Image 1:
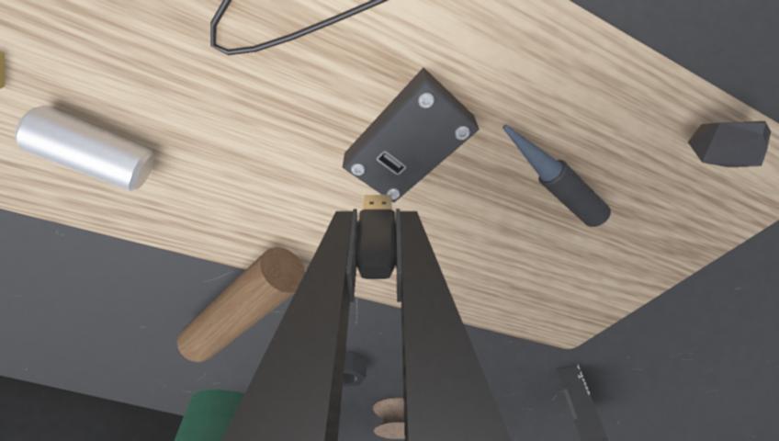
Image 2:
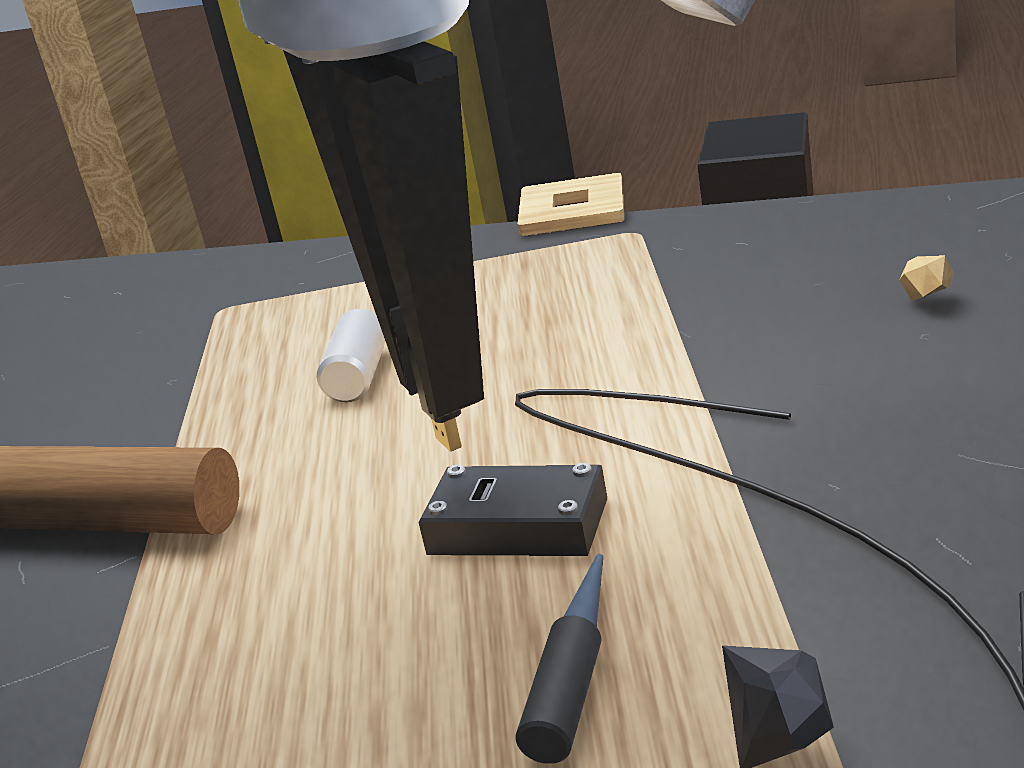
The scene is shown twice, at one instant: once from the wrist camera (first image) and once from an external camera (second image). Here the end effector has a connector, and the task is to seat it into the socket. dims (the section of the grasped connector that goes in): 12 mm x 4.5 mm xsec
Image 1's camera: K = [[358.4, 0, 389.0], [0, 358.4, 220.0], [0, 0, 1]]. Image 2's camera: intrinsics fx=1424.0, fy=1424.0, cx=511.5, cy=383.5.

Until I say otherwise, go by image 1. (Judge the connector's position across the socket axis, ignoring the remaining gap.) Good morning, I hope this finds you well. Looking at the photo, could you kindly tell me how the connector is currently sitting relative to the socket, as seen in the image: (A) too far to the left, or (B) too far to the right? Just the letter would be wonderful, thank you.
A

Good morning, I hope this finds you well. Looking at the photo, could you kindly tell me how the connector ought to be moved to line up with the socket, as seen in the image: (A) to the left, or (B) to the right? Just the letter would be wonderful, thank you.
B

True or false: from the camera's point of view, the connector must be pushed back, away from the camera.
False

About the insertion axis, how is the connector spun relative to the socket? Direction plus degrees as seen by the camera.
CCW 41°
